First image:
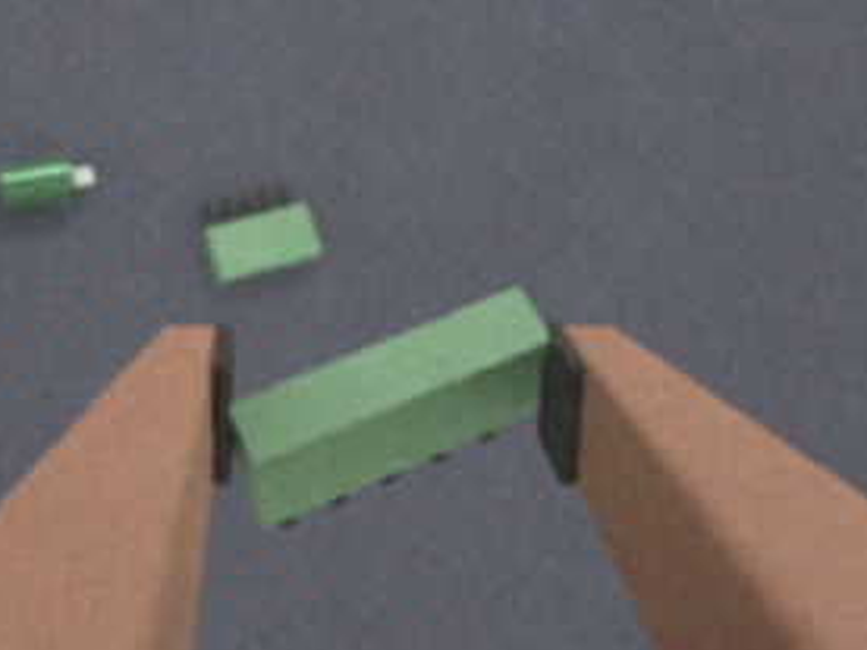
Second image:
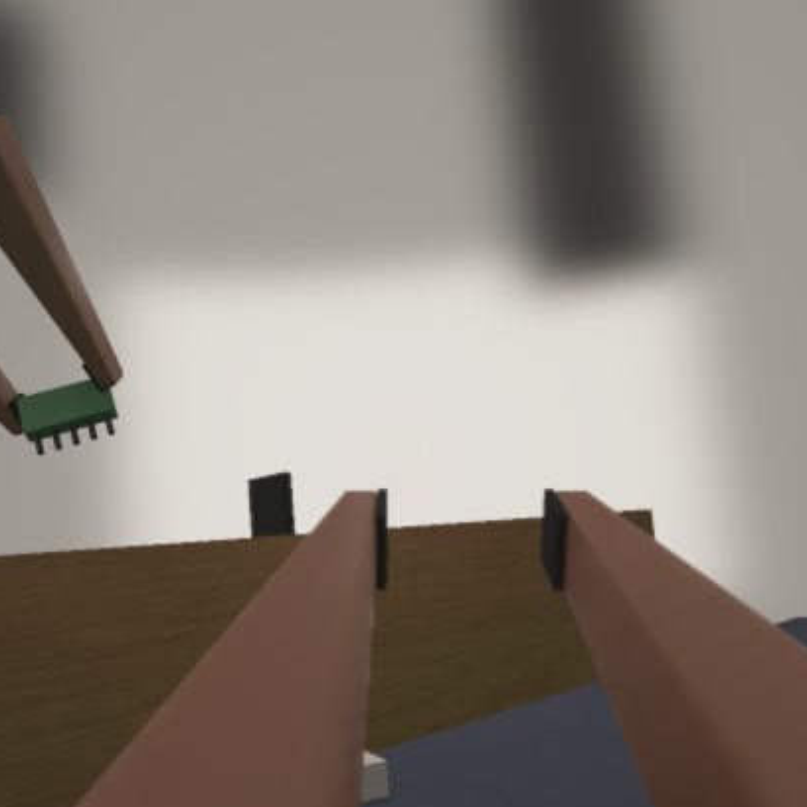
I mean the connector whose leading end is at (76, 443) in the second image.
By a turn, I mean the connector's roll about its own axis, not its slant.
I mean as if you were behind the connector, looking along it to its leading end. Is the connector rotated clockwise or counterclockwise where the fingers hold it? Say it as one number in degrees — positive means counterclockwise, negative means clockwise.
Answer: 23

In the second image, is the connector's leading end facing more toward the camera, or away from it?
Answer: toward

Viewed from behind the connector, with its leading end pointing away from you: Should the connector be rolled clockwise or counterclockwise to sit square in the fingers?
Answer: clockwise

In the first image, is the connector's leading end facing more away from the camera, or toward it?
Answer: away
